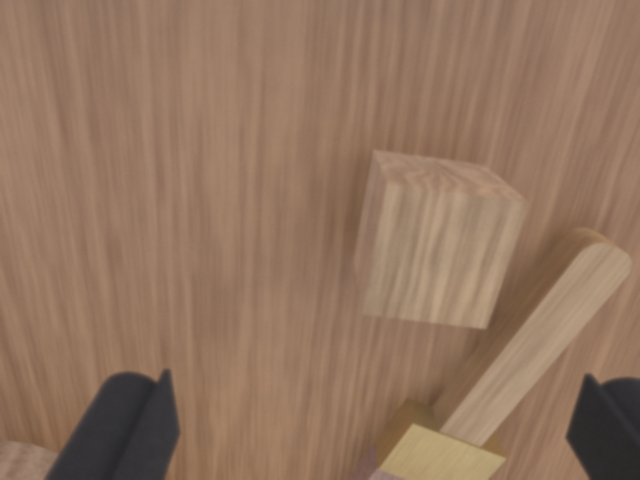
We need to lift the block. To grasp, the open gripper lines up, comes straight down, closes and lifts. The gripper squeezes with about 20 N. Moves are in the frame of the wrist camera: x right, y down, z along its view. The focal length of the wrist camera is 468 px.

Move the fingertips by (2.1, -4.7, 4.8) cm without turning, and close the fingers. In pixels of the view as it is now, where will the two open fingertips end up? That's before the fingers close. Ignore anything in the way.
(300, 179) and (555, 182)

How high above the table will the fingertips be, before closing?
1.0 cm

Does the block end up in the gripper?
Yes
